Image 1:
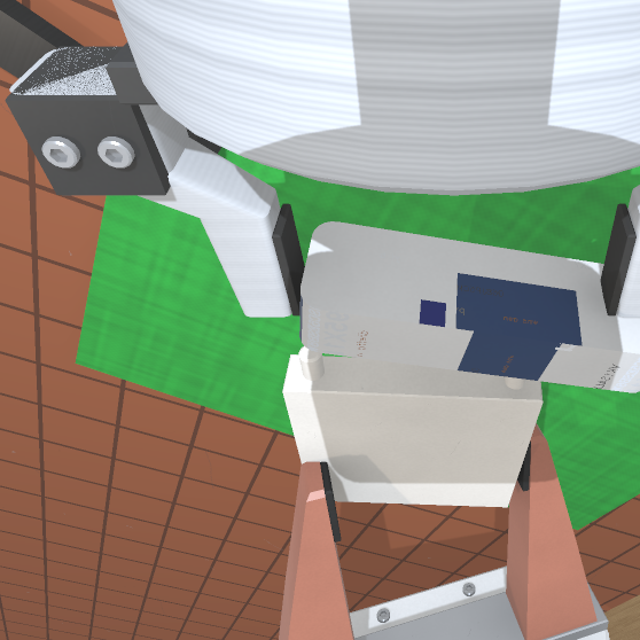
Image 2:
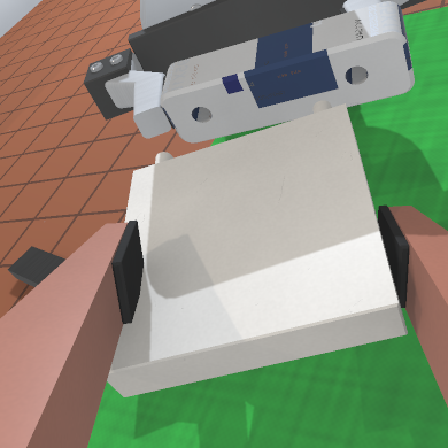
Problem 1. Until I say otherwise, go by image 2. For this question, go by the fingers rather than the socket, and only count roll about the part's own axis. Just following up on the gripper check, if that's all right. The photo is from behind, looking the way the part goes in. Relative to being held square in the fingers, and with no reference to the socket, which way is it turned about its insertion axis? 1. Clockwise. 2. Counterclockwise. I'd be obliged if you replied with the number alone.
2

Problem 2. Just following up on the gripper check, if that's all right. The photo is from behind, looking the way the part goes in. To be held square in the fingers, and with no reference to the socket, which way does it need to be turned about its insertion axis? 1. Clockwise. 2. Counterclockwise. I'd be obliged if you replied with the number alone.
1

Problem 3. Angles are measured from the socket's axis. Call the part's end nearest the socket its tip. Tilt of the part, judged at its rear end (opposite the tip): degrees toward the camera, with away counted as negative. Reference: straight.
7°

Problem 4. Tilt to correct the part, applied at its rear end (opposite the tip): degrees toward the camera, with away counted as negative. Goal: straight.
-7°

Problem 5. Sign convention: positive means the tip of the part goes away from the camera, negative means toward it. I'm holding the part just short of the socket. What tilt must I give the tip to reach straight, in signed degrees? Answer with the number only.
-7

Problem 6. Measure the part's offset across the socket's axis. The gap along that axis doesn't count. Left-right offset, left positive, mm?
9 mm

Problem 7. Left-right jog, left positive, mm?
-9 mm

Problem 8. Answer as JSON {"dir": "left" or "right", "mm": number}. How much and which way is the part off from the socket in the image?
{"dir": "left", "mm": 9}

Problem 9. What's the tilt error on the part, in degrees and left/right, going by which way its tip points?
6° left

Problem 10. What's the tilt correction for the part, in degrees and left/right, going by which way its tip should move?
6° right

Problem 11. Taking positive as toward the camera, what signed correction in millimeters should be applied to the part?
+4 mm
